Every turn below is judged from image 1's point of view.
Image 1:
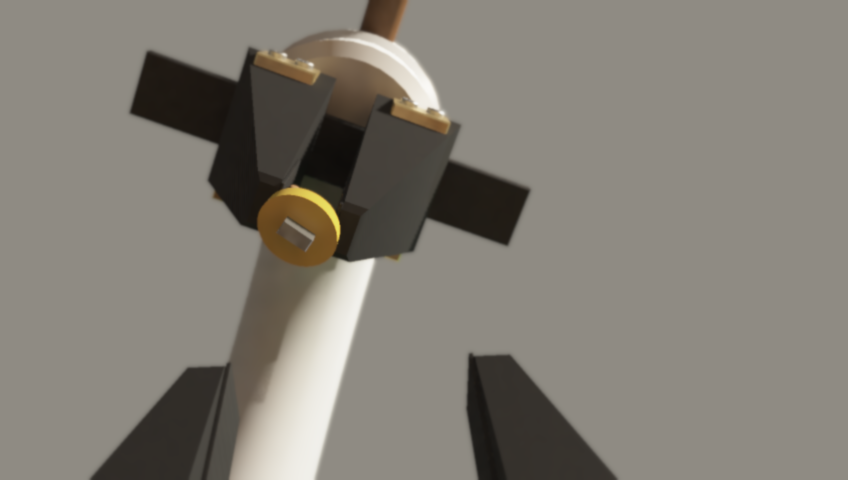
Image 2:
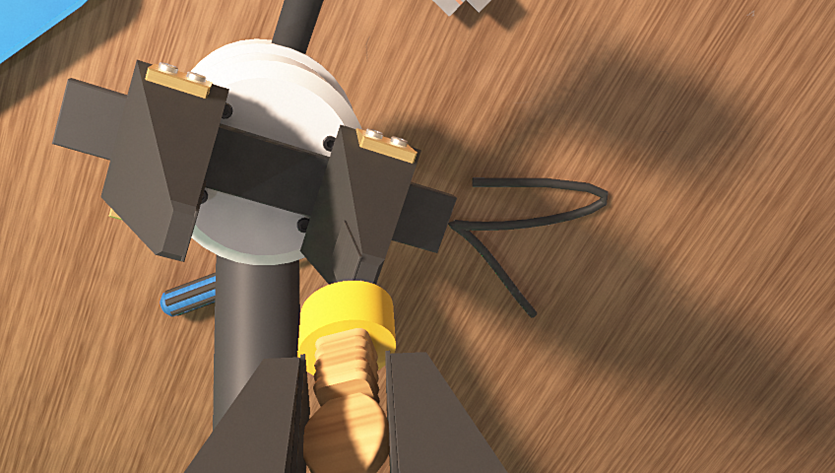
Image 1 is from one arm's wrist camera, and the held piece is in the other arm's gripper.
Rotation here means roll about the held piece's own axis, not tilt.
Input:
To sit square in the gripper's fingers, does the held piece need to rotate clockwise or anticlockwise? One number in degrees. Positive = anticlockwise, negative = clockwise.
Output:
15
